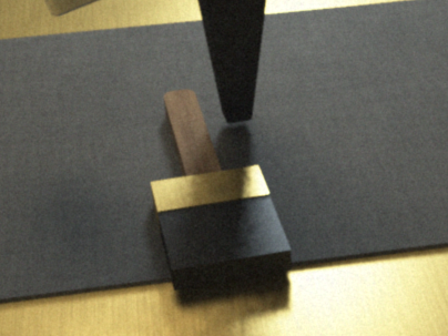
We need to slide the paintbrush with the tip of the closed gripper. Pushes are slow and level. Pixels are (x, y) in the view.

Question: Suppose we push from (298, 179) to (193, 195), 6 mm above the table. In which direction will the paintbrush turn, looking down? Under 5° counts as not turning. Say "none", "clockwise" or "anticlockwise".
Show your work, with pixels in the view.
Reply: In the view, it goes mostly left.
The center of mass is at (208, 192).
The push's line passes through the center of mass.
Pushing left, through the center of mass, slides it with almost no turn.
Answer: none
